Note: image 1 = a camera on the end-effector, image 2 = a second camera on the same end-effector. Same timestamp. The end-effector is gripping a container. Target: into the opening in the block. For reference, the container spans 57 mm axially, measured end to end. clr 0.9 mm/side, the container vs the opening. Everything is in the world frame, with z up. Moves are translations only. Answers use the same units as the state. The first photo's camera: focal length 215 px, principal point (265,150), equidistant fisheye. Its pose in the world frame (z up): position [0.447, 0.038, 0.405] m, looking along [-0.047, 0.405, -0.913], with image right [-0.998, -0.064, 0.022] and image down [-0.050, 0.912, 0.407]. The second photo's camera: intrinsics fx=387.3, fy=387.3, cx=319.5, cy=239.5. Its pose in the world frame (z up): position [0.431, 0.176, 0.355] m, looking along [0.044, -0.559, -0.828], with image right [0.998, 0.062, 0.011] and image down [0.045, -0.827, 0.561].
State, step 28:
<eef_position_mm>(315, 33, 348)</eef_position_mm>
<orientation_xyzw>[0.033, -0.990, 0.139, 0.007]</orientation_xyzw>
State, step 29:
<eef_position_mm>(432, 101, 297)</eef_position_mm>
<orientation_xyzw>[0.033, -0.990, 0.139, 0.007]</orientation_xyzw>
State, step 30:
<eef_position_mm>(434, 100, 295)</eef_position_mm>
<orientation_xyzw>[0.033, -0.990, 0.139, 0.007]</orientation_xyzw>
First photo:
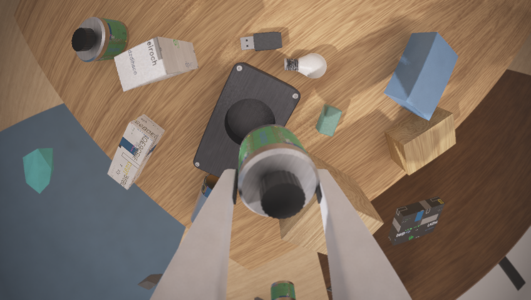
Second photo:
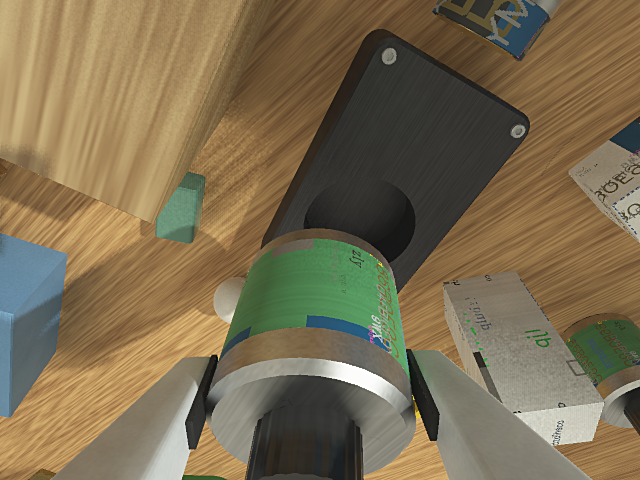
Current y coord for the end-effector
100

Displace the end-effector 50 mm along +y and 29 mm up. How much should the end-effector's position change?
(0, 50, 29)

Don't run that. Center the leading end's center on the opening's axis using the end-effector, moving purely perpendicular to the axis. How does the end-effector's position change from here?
(17, -7, 0)

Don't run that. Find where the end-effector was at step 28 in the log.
(315, 33, 348)
